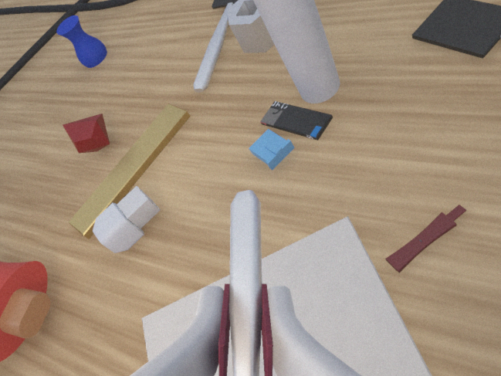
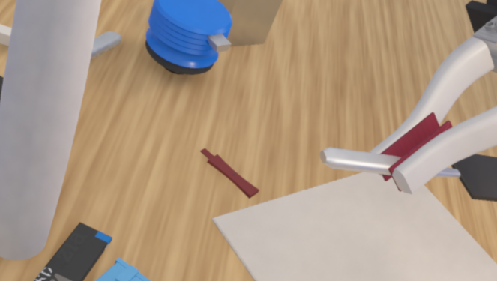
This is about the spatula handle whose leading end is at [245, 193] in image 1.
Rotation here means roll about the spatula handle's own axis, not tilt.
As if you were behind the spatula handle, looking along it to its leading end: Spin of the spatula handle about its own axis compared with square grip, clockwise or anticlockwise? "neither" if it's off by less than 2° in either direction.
anticlockwise

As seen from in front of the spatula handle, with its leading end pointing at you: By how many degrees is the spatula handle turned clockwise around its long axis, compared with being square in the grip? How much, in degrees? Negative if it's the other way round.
24

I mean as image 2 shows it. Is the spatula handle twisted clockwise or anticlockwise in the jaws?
clockwise
